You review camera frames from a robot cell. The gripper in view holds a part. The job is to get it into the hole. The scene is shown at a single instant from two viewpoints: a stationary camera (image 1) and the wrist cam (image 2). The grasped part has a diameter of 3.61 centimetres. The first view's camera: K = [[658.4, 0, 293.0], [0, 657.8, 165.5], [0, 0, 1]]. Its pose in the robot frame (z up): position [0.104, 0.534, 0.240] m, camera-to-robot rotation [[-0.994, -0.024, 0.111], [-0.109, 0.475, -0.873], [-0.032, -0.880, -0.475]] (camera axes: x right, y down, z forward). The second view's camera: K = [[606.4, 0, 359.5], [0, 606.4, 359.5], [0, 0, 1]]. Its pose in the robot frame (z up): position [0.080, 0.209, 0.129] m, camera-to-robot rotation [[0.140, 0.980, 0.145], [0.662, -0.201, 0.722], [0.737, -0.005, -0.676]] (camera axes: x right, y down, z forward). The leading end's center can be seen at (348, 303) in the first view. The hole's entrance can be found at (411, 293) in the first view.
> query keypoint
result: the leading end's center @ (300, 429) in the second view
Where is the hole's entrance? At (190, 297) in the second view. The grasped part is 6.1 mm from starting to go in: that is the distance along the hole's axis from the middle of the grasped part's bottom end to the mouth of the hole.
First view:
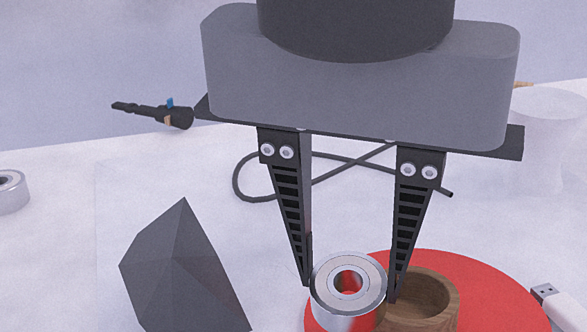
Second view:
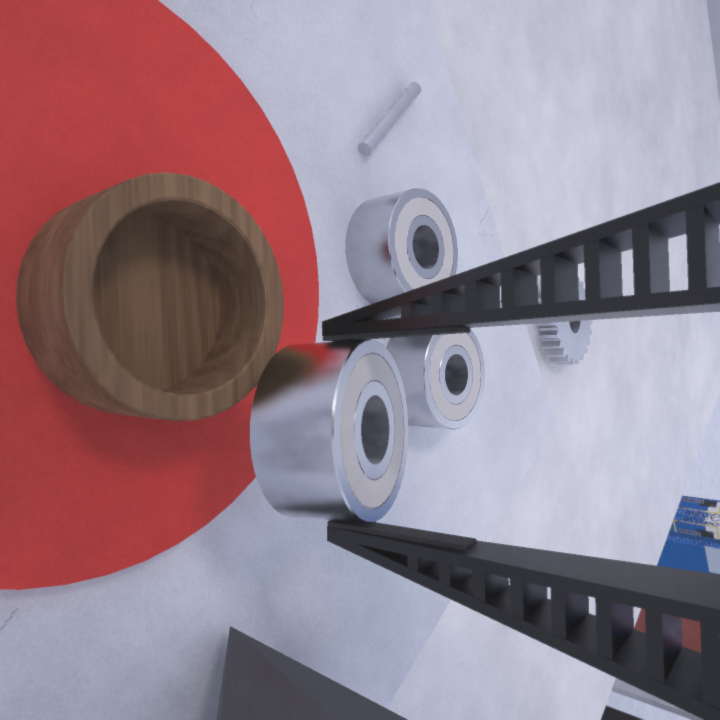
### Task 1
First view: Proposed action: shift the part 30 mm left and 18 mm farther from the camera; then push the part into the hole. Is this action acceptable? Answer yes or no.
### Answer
No. That move goes the wrong way. Tilt the part's back end 17 degrees farther from the camera, pivoting on its leading end. Shift the part 30 mm right and 18 mm farther from the camera. Then slide it straight in.
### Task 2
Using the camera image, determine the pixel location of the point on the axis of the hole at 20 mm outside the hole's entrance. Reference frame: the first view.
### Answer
(413, 260)
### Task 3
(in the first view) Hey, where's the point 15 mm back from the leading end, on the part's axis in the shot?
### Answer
(348, 285)
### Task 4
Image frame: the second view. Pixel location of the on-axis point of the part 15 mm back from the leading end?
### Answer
(365, 429)
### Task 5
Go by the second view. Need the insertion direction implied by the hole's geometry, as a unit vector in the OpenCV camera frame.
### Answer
[-0.74, 0.01, 0.68]
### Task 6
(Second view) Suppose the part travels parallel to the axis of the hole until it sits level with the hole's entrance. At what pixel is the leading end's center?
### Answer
(282, 427)
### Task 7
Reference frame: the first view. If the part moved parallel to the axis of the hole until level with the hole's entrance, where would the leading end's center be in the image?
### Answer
(348, 313)
